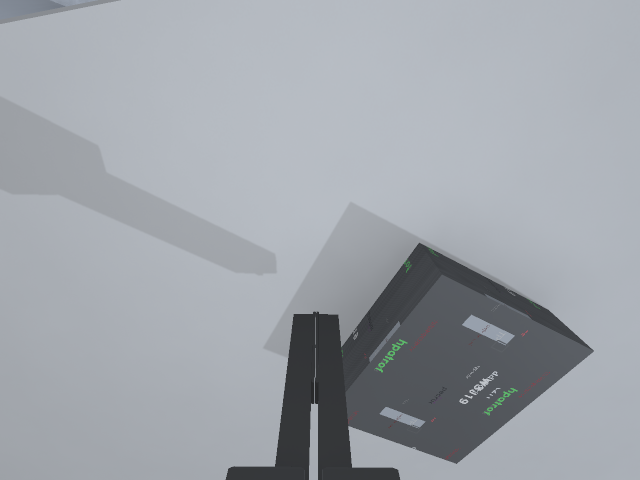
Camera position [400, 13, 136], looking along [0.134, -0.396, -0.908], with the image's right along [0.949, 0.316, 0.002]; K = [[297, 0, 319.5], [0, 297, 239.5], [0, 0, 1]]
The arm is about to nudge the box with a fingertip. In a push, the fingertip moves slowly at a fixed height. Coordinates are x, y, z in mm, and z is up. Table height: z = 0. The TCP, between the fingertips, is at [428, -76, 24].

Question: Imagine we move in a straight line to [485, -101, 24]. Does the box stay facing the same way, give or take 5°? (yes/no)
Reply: no
